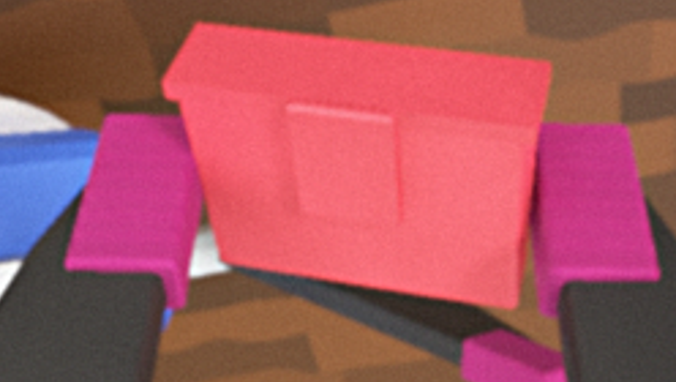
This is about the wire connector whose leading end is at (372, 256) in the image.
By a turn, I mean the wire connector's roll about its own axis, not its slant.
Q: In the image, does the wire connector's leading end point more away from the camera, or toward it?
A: Away
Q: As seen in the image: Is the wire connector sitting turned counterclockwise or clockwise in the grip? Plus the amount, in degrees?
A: Clockwise, 13 degrees
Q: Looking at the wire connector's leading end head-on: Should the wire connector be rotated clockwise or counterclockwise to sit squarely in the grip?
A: Clockwise
